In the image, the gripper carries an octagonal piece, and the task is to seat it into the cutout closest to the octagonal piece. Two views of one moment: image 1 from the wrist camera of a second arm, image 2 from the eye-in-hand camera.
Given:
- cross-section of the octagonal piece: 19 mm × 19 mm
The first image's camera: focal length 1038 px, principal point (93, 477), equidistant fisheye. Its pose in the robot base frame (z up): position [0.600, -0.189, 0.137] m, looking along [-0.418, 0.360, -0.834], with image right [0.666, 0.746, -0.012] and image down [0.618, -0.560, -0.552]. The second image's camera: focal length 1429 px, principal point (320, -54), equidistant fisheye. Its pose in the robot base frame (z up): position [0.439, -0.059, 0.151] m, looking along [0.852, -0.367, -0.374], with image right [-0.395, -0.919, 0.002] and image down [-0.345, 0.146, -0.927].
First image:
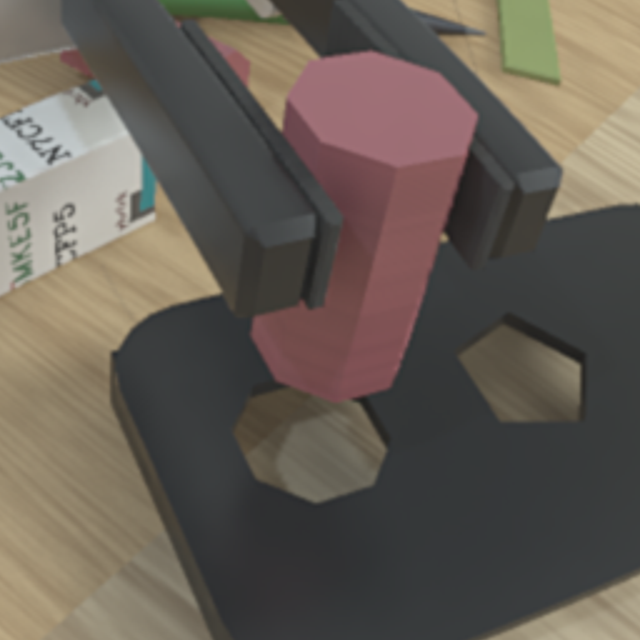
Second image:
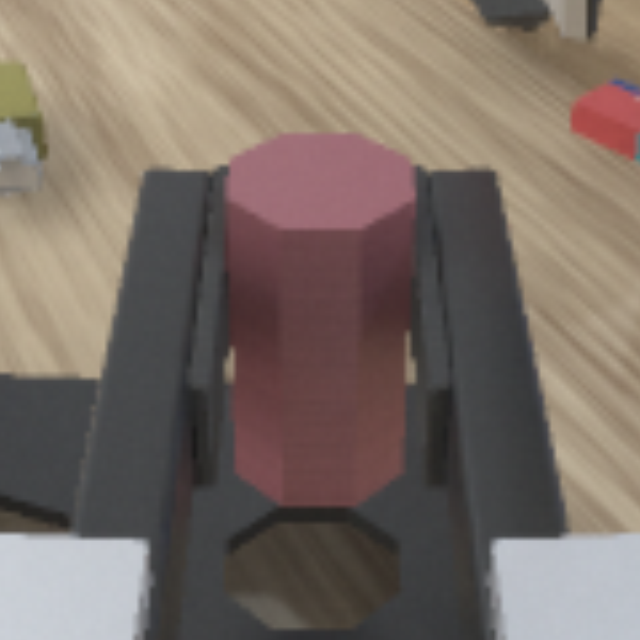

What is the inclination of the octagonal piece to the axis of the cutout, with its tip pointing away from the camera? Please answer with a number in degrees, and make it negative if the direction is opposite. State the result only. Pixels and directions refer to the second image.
0
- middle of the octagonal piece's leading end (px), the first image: (329, 340)
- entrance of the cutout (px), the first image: (312, 433)
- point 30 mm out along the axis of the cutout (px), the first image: (349, 290)
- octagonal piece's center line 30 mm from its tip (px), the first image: (371, 160)
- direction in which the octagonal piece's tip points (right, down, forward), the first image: [0.01, 0.55, 0.84]
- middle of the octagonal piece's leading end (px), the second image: (318, 450)
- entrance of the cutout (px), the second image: (312, 565)
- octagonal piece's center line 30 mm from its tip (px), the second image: (320, 239)
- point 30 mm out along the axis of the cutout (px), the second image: (312, 386)
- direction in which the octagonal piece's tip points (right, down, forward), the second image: [-0.01, 0.93, 0.37]
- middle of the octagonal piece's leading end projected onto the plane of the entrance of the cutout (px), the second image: (318, 568)
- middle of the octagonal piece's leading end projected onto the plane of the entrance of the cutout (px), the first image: (306, 432)

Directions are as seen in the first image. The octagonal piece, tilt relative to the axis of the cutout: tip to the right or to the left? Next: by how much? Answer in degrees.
0°
